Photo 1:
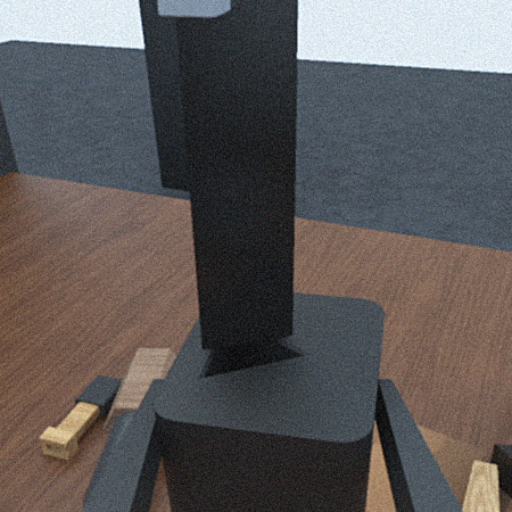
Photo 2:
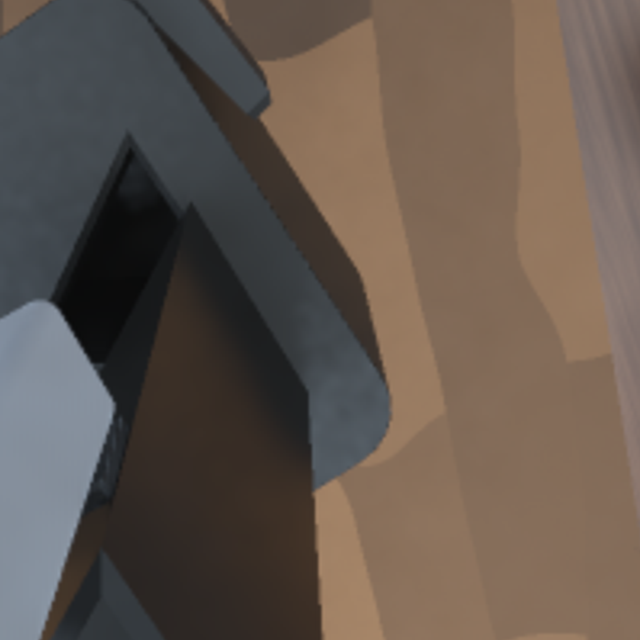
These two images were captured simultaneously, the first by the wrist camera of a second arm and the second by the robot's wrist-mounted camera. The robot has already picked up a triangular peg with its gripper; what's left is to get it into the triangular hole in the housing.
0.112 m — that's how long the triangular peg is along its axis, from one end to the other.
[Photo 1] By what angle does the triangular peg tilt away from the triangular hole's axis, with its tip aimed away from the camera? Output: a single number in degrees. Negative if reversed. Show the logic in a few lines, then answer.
If it were straight, the triangular peg would be seen about 55° from end-on
It's seen about 56° from end-on
Its back end leans 56 - 55 = 1° away from the camera, so its tip points toward the camera
=> -1
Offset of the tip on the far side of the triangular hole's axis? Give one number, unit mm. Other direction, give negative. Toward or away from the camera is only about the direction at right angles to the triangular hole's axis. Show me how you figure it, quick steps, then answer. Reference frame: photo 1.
Photo 1: tip at (241, 331), triangular hole at (246, 347)
Photo 2: tip at (195, 328), triangular hole at (141, 293)
Let g be the gap along the axis, d the offset away from photo 1's camera, and s the offset to the right in photo 1
s ≈ -1.0 mm
In photo 1 it looks 4.6 mm out along the axis: 0.81 g + 0.59 d = 4.6
In photo 2 it looks 7.3 mm across the axis (right is positive): 0.94 d - 0.34 s = 7.3
Solving: g = 0.3 mm, d = 7.4 mm
=> 7.4
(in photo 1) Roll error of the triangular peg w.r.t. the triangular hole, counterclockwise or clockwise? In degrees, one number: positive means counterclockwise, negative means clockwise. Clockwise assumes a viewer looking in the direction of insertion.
-2
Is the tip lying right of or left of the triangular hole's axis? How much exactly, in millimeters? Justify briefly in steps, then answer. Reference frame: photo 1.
Tip at (241, 331), triangular hole at (246, 347)
Gap along the axis ≈ 0.3 mm
Pushed straight in, it lands at (242, 332)
Its miss has a component of 3.6 px left
Scale that way ≈ 3.52 px/mm
Offset = 3.6 / 3.52 = 1.0 mm
=> Left, 1.0 mm
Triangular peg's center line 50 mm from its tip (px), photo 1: (235, 162)
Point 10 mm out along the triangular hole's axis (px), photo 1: (244, 317)
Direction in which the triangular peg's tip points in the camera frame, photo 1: [0.00, 0.84, 0.55]
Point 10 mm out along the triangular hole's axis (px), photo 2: (135, 311)
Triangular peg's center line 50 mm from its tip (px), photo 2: (172, 462)
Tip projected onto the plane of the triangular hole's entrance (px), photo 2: (196, 327)
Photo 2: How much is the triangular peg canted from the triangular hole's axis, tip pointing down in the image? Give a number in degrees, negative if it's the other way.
-1
